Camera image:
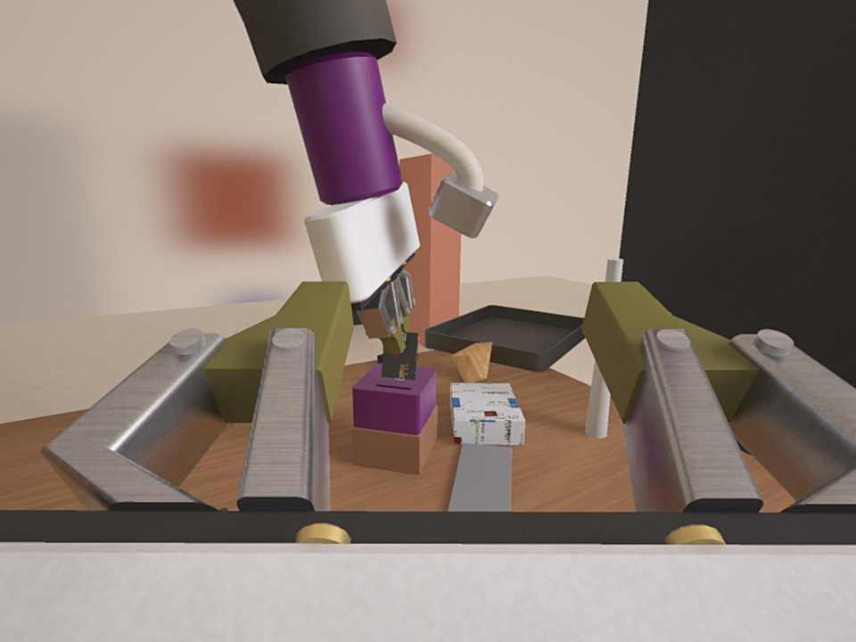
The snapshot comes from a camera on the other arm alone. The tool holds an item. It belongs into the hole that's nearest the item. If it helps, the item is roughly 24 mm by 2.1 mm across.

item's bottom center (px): (398, 378)
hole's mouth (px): (393, 387)
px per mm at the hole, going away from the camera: 0.6
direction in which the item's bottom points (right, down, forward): [-0.07, 1.00, 0.02]
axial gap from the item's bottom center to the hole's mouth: 7.2 mm
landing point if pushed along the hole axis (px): (398, 388)

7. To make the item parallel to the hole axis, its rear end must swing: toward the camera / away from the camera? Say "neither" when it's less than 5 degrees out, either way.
toward

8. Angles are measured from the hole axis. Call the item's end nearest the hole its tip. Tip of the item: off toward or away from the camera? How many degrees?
Toward, 13°

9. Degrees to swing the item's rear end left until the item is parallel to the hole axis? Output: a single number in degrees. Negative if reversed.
4

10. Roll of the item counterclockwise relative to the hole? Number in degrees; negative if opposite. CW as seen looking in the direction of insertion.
0
